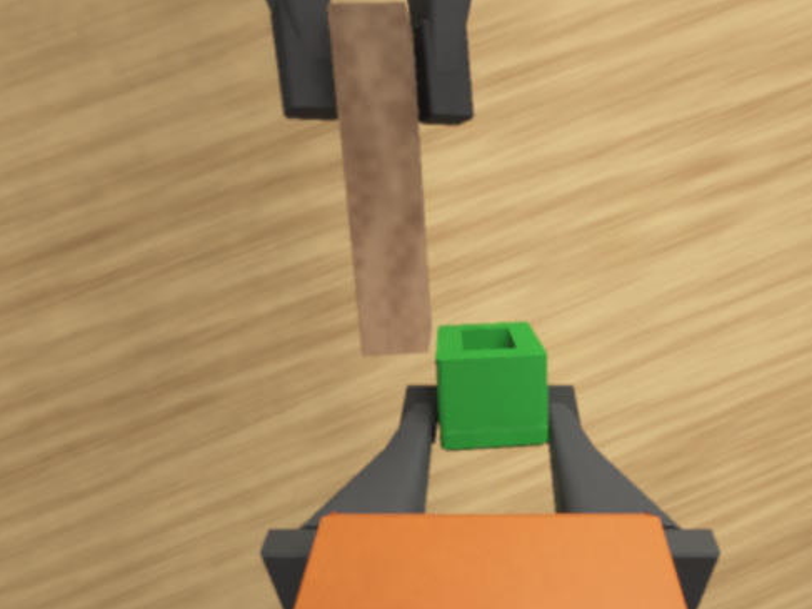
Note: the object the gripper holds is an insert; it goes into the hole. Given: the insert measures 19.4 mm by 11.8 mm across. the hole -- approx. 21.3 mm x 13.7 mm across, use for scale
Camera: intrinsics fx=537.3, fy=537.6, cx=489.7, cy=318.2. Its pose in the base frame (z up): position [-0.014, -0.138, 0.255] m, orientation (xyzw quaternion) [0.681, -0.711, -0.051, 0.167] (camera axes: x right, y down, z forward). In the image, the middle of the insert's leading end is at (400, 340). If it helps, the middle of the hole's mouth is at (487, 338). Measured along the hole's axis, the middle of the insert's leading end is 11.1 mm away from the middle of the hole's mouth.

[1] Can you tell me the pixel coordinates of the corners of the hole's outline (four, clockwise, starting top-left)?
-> (460, 329), (507, 327), (517, 348), (462, 350)
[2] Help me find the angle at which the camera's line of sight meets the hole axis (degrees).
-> 74.5 degrees
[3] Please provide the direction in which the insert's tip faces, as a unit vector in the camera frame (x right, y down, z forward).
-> [0.04, 0.97, 0.23]
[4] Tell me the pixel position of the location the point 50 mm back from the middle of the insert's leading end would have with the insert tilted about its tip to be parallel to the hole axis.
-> (380, 61)
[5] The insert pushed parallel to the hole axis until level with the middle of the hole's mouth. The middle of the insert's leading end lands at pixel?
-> (404, 394)
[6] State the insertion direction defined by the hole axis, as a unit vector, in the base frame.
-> [-1.00, 0.00, 0.08]
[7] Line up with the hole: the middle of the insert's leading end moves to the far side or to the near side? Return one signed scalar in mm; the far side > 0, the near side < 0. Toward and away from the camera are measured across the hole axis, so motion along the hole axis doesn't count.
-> 38.3
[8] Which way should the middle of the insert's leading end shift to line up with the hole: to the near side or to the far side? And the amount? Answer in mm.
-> Far side, 38.3 mm
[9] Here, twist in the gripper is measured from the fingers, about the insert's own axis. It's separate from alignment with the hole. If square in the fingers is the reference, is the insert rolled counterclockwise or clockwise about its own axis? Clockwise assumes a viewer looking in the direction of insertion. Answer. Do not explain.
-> Clockwise
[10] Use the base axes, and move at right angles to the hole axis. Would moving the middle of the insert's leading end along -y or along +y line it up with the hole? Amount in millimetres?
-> -y, 22.7 mm
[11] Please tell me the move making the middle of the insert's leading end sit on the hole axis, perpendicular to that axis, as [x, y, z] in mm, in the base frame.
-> [-2.9, -22.7, -36.4]
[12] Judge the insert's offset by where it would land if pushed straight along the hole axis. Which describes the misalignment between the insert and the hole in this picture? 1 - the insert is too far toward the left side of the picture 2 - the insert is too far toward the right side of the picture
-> 1
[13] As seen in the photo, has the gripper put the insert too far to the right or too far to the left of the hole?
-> It has put it too far to the left.
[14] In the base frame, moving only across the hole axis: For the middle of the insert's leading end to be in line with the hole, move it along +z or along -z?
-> -z
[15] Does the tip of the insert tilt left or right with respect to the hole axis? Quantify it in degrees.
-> Right, 0.5 degrees
